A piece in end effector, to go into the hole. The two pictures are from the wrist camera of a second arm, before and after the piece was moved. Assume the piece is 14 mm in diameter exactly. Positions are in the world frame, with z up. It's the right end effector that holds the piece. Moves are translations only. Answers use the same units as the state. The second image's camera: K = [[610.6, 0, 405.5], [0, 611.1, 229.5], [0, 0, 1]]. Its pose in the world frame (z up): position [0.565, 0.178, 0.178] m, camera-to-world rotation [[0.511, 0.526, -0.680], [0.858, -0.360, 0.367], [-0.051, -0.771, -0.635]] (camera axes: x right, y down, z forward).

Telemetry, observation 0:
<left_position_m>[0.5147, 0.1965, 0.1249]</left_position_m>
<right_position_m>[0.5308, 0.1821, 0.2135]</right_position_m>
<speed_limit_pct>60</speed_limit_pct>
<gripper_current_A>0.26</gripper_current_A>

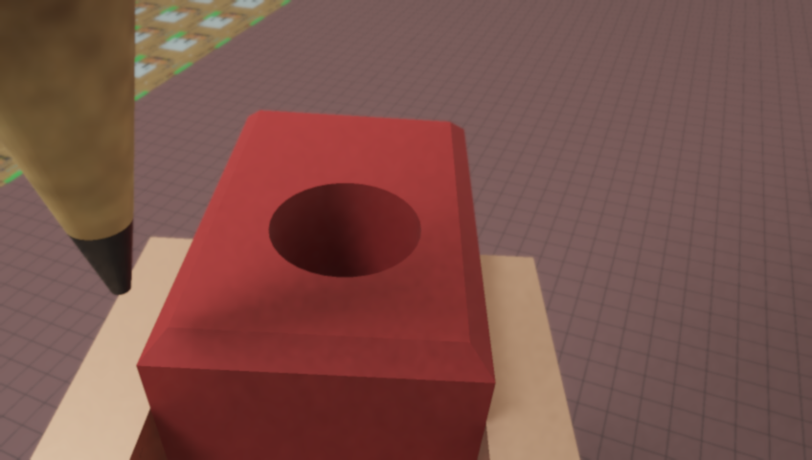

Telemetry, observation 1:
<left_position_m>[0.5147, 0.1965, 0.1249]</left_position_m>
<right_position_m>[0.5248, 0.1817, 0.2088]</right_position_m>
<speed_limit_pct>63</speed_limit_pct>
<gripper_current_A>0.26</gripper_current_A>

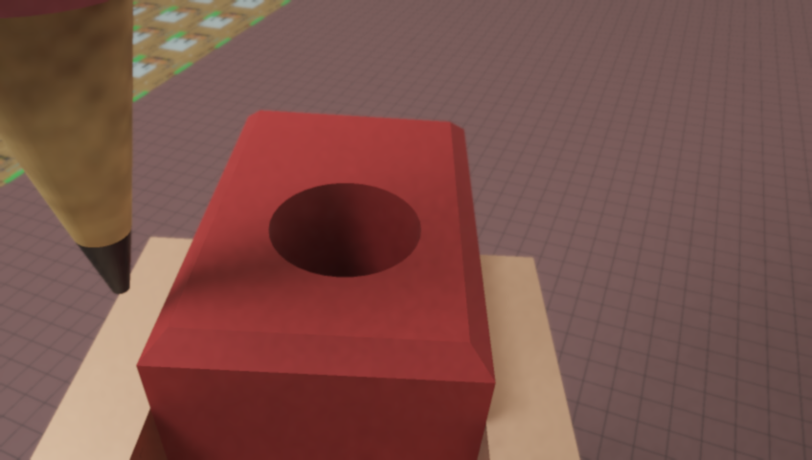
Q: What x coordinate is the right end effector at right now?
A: 0.5248 m
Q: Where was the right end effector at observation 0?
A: [0.5308, 0.1821, 0.2135]
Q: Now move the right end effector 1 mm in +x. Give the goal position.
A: [0.5258, 0.1817, 0.2088]
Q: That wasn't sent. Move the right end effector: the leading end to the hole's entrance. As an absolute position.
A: [0.5246, 0.2022, 0.2060]
